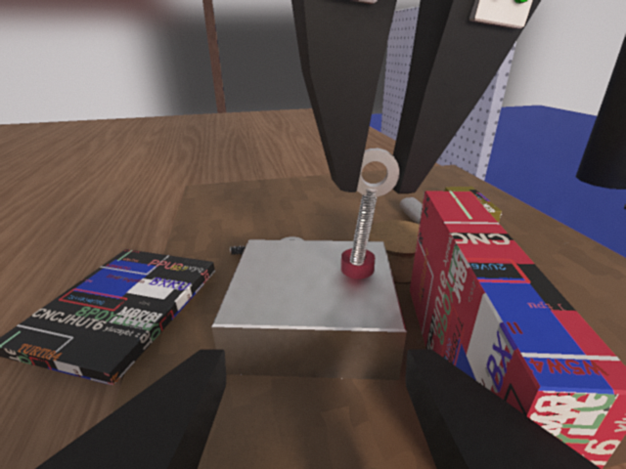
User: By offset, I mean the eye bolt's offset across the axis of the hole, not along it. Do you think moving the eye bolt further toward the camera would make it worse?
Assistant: Yes
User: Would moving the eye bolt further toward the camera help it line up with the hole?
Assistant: No
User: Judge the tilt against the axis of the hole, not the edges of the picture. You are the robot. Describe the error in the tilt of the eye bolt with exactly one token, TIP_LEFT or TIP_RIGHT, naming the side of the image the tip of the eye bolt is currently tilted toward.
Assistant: TIP_LEFT
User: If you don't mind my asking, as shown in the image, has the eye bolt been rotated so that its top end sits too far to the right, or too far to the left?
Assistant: Its top end sits 7° too far to the right.
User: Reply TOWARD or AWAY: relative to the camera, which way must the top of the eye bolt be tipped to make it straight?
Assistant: TOWARD
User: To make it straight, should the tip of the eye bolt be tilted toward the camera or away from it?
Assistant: The tip should be tilted 3° away from the camera.
